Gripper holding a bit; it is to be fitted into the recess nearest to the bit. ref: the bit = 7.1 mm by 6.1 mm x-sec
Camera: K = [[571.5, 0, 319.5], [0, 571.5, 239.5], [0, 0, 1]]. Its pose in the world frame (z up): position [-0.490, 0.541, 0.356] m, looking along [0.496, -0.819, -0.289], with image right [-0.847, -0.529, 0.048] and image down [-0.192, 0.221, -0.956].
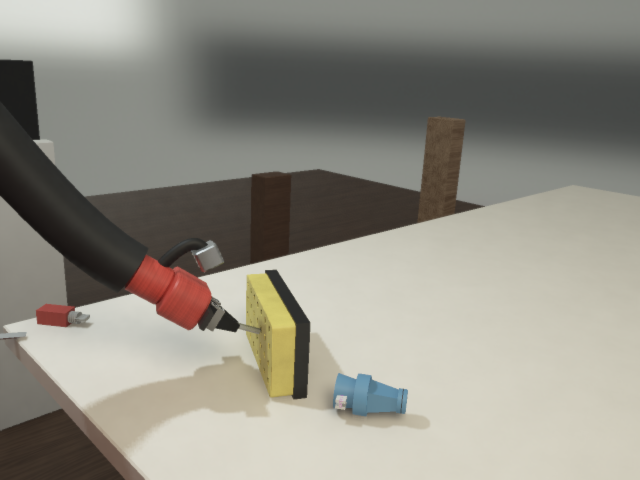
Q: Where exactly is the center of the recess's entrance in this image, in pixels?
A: (260, 328)
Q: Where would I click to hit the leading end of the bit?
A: (259, 331)
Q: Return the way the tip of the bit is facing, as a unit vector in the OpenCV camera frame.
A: [0.90, 0.30, 0.32]
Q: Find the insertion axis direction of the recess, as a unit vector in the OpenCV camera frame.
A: [0.96, -0.04, 0.29]
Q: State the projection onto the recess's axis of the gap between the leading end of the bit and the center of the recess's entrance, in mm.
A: 1 mm
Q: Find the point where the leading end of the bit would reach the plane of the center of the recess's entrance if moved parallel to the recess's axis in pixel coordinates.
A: (260, 331)
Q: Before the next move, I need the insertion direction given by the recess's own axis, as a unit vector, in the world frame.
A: [-0.66, -0.75, 0.00]
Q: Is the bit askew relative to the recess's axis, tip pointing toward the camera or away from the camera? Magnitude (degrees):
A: Hard to tell from this view: somewhere between 19.0° toward and 20.0° away. I'd look again from closer, or from another side.
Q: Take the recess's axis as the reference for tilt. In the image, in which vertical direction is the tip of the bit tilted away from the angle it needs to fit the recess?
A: Down
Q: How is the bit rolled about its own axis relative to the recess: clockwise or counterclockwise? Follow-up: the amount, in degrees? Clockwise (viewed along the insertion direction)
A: Hard to tell from this view: probably between 34.0° clockwise and 43.0° counterclockwise. A closer look or another angle would help.
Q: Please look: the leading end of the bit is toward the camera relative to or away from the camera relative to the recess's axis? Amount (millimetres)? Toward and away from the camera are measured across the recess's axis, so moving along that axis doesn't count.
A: Unclear from this view: somewhere between 1 mm toward and 26 mm away. A closer look or another angle would help.
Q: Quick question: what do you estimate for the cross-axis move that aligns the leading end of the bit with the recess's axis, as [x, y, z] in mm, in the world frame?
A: [-0.5, 0.4, 3.4]
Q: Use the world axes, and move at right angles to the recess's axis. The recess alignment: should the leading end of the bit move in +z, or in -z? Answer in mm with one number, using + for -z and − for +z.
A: -3
